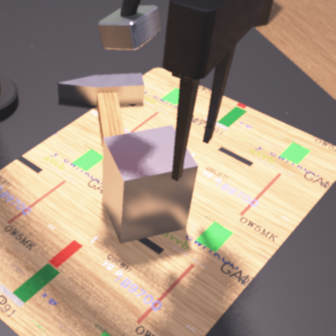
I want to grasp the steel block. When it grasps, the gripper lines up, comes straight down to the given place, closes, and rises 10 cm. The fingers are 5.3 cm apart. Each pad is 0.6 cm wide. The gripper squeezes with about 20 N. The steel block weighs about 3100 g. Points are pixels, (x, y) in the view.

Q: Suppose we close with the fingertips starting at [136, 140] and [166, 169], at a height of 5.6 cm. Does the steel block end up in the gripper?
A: No
